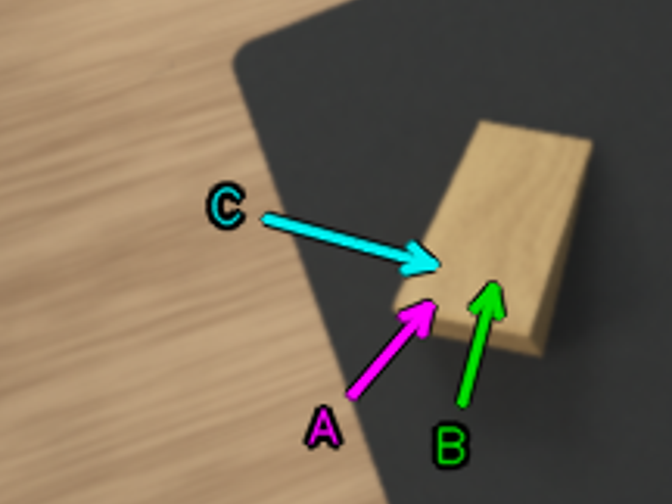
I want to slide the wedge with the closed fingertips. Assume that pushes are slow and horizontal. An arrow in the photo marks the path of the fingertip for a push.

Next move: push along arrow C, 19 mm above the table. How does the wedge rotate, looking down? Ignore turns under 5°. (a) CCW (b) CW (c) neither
a
